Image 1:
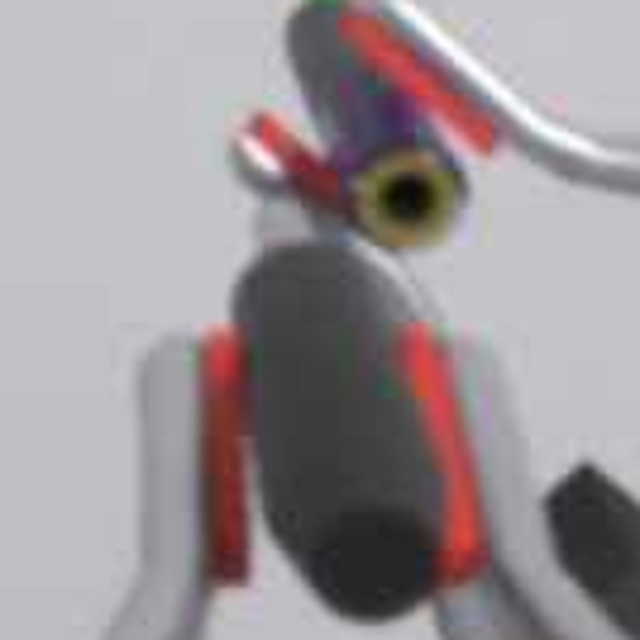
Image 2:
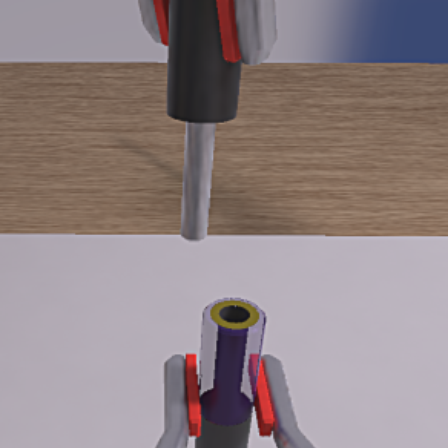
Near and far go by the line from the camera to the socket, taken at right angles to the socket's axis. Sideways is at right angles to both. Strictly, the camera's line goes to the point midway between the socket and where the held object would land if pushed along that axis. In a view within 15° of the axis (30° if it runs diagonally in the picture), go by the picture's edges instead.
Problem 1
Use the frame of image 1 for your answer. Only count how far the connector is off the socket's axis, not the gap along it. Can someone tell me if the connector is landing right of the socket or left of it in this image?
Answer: It's landing left of it.
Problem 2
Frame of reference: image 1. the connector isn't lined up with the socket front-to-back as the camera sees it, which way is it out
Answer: forward, toward the camera
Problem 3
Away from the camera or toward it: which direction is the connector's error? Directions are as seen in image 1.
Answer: Toward the camera.
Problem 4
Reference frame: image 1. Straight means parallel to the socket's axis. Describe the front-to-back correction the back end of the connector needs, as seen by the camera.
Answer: Leaning away from the camera
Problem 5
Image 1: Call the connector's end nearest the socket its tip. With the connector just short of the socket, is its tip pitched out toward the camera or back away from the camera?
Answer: Back away from the camera
